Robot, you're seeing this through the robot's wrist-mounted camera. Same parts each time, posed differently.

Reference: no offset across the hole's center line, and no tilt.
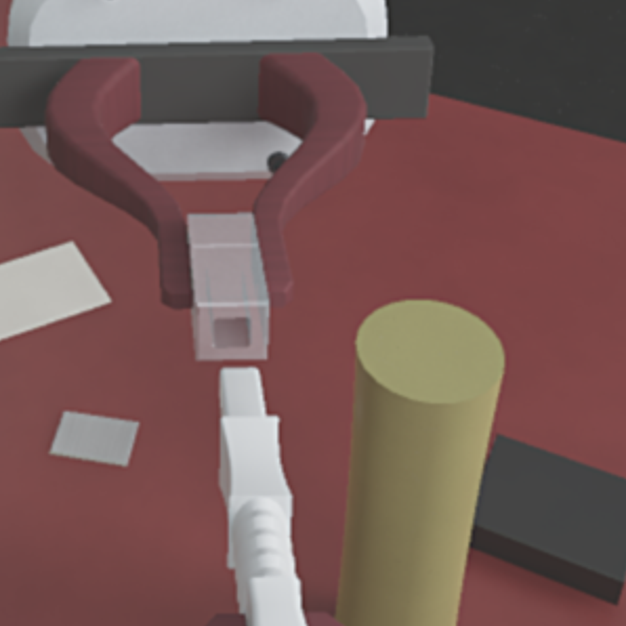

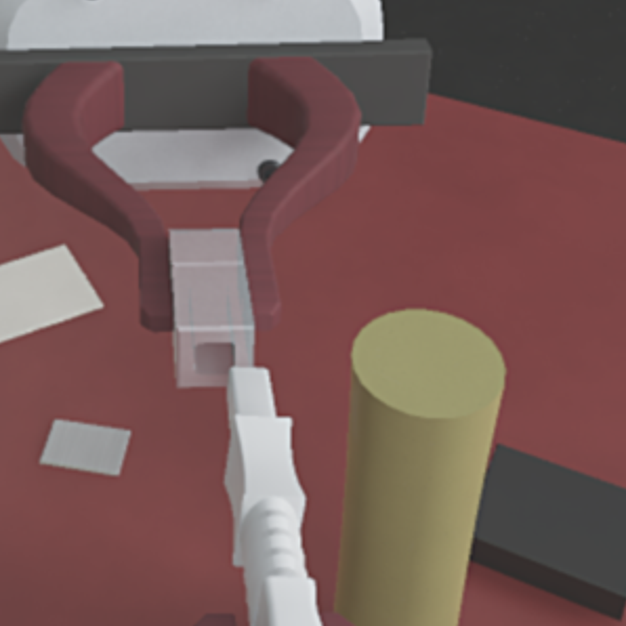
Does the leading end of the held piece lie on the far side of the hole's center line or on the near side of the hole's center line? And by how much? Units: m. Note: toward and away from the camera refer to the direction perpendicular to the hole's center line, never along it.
Far side, 0.0043 m
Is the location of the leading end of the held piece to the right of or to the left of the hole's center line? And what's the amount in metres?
Right, 0.0038 m
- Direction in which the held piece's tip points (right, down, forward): [0.02, -0.46, 0.89]

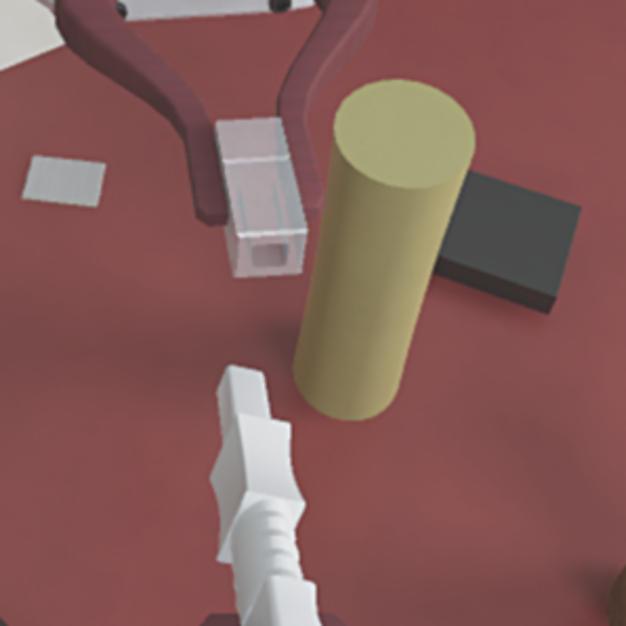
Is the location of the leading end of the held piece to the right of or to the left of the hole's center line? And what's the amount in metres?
Left, 0.0074 m
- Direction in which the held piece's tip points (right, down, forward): [0.02, -0.46, 0.89]

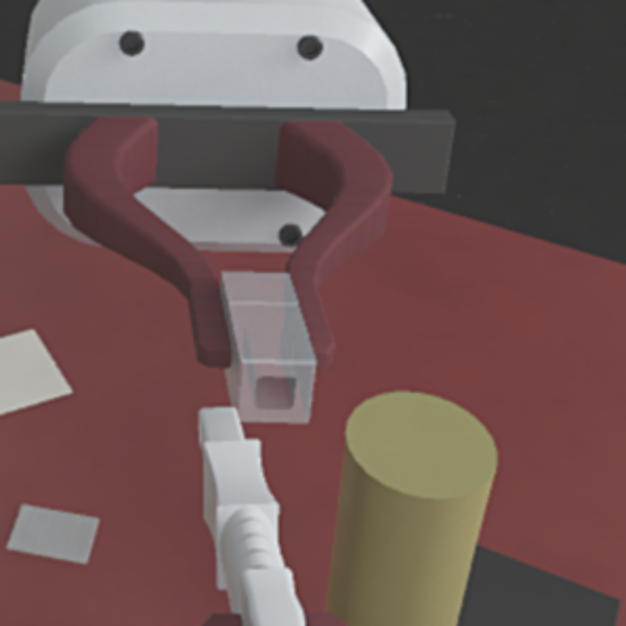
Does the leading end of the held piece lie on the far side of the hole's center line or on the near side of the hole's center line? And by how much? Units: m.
Far side, 0.0028 m
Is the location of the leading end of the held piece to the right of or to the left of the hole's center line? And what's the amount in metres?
Left, 0.0085 m
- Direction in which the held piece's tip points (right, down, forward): [-0.03, -0.30, 0.95]
